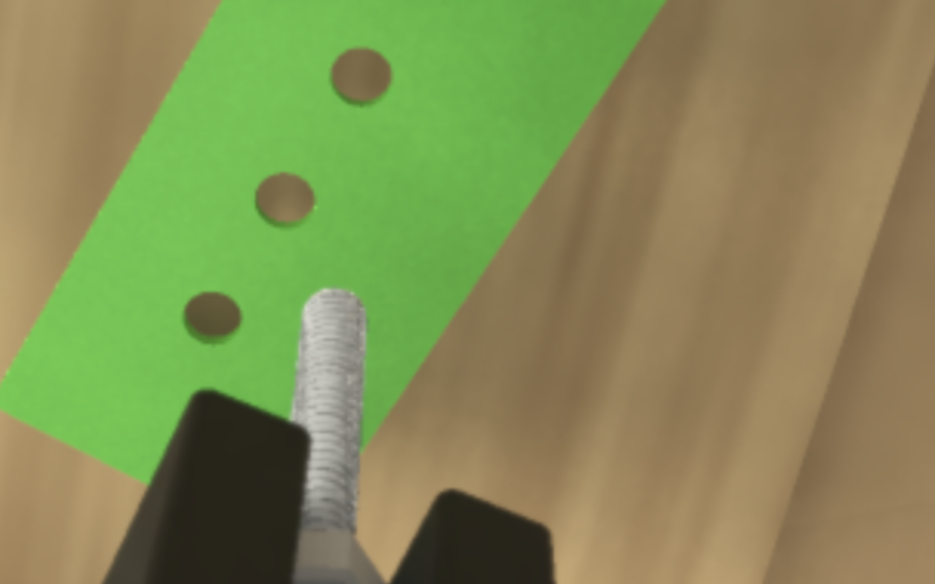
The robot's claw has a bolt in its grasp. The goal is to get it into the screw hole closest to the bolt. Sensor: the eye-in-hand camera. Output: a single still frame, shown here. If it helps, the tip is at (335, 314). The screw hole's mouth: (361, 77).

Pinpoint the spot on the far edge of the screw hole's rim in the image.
(357, 106)
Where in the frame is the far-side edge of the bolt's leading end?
(331, 342)
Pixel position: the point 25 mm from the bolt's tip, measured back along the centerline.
(316, 548)
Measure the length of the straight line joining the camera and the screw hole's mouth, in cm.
16.1 cm
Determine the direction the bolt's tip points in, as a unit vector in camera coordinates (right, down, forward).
[-0.02, -0.44, 0.90]
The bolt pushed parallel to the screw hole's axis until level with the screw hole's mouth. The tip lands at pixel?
(364, 84)
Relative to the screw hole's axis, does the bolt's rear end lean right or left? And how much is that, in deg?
right, 1 degree
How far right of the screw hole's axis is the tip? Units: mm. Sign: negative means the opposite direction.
0
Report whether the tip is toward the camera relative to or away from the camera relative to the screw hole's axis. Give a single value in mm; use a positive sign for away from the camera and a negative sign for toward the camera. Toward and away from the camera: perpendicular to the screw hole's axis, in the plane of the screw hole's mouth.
1
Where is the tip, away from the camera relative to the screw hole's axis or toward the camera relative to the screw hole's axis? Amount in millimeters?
away, 1 mm
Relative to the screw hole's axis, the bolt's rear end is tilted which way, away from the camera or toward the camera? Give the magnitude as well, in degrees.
away, 2 degrees
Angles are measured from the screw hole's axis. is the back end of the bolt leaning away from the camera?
yes
